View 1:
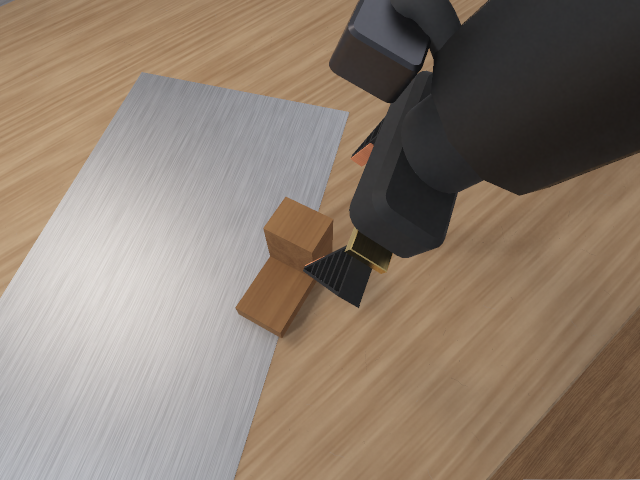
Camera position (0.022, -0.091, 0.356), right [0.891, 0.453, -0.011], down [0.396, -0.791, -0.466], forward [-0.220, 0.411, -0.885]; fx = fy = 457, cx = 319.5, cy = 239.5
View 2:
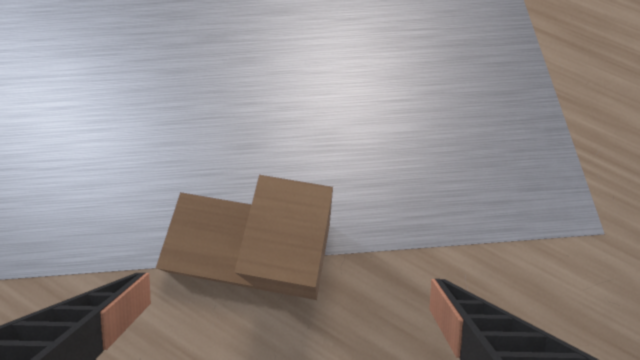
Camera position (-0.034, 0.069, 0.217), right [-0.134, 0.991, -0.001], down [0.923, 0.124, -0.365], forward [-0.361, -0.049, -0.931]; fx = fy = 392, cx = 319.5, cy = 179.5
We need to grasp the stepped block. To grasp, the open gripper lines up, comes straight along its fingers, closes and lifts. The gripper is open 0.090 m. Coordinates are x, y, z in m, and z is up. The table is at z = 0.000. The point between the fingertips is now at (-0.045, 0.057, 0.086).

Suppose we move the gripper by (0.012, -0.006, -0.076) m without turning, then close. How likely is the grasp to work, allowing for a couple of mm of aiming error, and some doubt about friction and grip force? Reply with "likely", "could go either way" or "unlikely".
unlikely

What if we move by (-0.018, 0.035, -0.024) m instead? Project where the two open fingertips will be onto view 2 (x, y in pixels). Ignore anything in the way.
(275, 259) and (506, 264)

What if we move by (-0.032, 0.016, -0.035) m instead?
(241, 226) and (449, 230)

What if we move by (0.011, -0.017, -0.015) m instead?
(113, 317) and (370, 323)
